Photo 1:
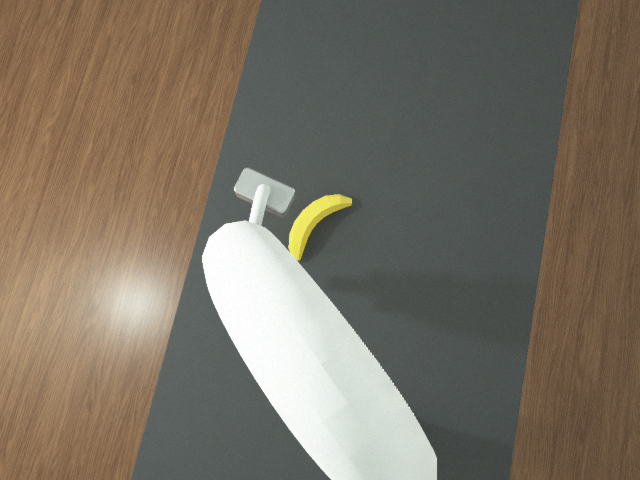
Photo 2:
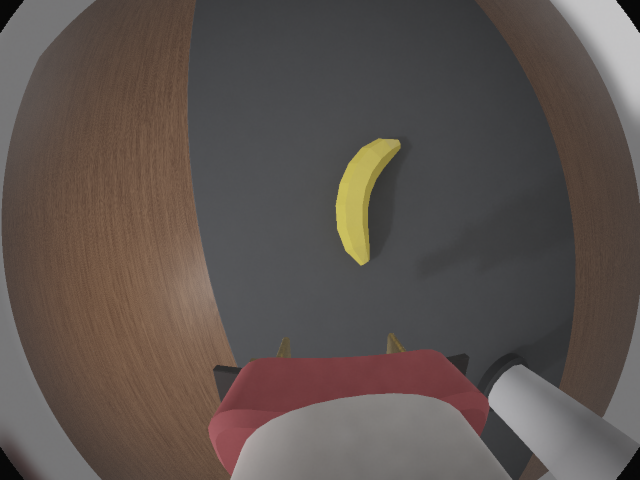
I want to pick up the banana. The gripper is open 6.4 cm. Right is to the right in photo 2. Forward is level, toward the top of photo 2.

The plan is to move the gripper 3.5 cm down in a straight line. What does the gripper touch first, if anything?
Nothing
